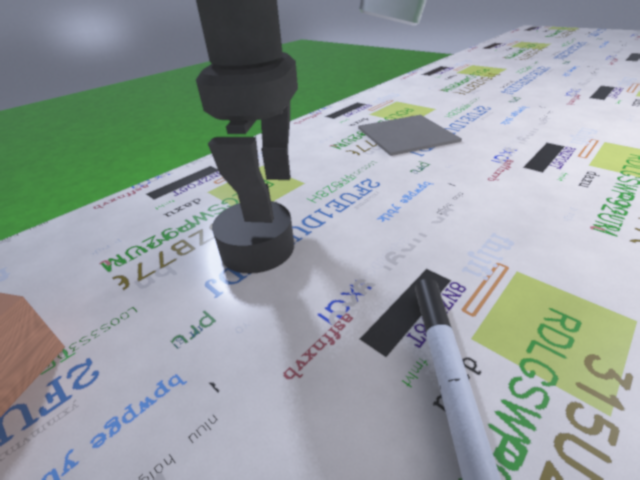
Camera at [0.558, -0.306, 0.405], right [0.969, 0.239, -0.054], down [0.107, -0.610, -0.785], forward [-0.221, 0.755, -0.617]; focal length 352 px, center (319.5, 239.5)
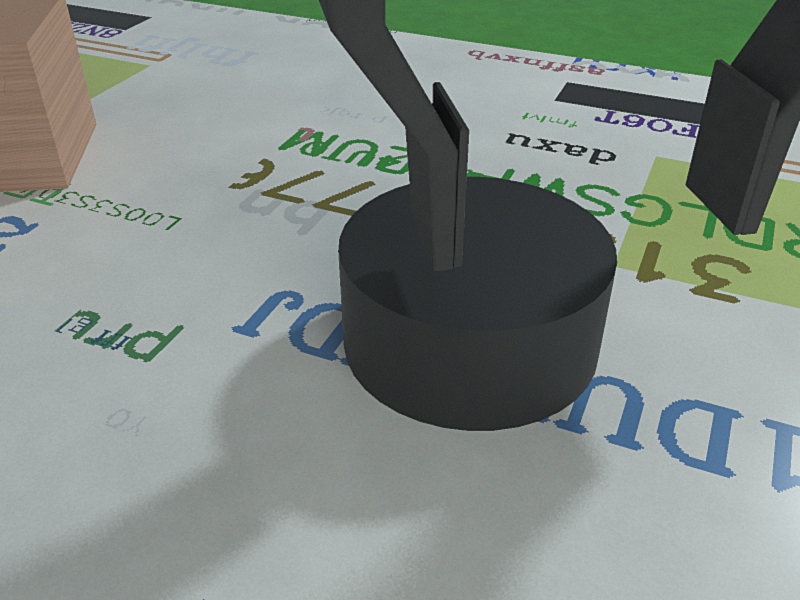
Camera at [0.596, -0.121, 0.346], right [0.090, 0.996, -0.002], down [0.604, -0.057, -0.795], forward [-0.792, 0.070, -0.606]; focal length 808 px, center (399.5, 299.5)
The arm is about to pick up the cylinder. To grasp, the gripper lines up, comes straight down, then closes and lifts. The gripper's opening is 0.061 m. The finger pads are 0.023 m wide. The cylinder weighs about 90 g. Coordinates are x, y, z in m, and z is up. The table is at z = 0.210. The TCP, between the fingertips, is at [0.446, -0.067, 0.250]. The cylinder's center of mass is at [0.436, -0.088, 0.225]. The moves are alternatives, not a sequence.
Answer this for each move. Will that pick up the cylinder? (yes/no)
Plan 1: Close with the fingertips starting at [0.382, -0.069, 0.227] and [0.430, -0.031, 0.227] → no
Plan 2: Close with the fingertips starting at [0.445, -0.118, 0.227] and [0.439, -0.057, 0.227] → no
